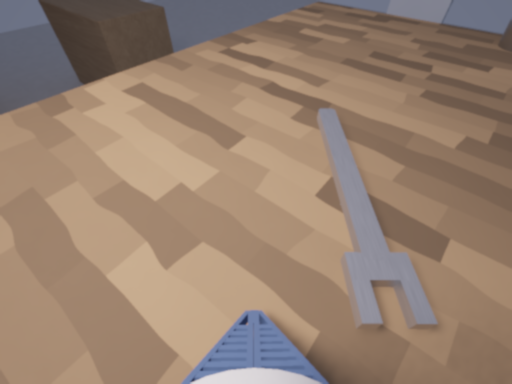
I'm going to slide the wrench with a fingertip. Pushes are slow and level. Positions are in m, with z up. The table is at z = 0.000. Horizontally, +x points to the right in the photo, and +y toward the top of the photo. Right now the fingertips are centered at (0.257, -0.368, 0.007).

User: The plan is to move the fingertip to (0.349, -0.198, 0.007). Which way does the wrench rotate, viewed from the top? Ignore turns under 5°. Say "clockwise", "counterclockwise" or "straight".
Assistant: clockwise
